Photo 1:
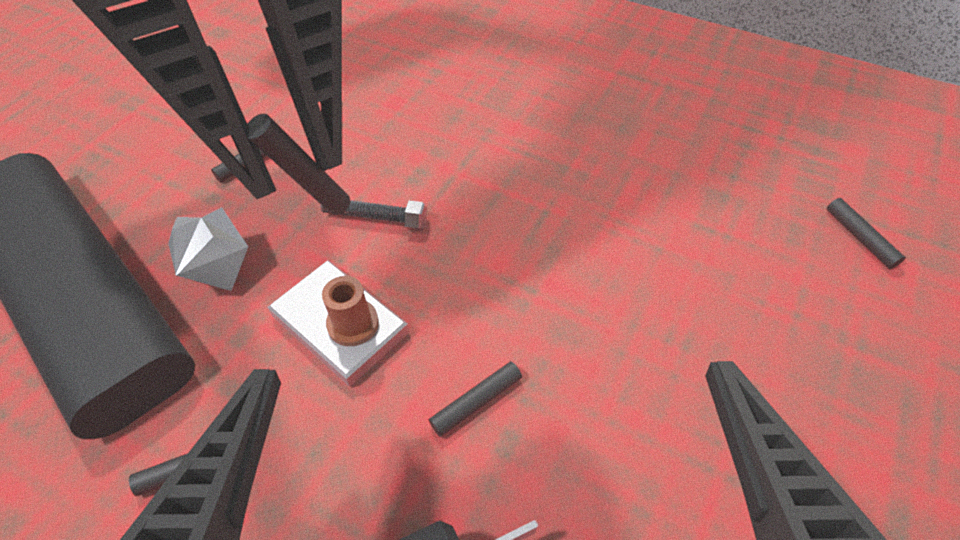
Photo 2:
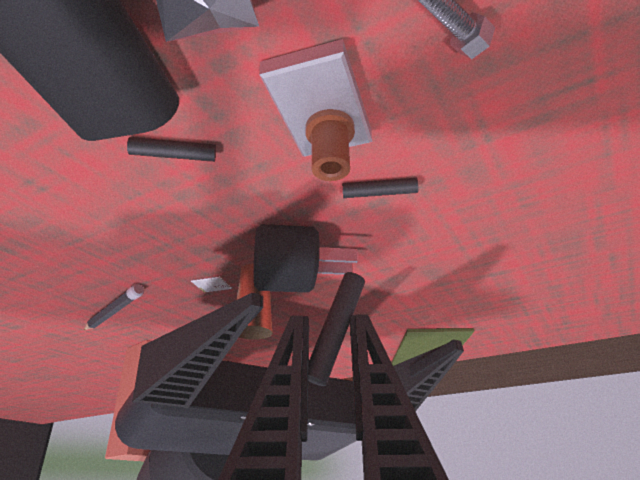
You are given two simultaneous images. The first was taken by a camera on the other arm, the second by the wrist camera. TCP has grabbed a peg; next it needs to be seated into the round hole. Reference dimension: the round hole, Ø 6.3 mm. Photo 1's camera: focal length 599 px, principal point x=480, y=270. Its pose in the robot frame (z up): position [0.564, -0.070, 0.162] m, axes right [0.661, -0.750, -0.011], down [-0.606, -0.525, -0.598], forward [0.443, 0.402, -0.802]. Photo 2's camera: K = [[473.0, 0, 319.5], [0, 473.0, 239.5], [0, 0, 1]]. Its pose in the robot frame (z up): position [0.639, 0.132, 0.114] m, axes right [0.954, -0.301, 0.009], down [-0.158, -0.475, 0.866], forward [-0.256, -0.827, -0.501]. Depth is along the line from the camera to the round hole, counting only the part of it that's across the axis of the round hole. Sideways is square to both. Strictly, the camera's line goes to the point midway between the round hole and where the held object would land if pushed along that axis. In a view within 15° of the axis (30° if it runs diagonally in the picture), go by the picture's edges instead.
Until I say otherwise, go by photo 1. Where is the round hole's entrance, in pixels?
x=342, y=292
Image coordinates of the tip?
x=339, y=203
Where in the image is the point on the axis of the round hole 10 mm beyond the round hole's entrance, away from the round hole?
x=334, y=270
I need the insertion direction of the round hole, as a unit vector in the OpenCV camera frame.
[0.01, 0.60, 0.80]
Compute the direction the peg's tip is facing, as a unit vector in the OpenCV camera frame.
[0.35, 0.43, 0.84]
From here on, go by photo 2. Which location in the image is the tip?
x=354, y=278
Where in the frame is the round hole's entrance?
x=331, y=169
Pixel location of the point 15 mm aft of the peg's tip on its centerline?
x=335, y=327
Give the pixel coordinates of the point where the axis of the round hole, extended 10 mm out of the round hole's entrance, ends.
x=331, y=196
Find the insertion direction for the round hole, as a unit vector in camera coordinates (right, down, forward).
[-0.01, -0.87, 0.50]
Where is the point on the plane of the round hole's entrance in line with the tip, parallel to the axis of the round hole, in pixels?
x=349, y=174
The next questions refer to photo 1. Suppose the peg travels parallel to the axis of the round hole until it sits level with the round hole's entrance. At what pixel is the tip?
x=364, y=289
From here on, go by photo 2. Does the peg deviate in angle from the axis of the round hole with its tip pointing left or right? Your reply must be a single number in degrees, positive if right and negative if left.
22
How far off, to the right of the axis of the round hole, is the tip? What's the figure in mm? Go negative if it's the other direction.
5
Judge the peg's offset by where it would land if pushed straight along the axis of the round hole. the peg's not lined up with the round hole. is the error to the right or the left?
to the right
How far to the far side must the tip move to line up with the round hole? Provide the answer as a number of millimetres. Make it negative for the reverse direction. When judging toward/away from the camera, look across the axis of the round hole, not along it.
-3
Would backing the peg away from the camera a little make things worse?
Yes
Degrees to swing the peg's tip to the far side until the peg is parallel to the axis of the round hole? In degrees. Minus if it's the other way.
-4
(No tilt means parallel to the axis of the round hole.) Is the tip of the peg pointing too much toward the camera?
No
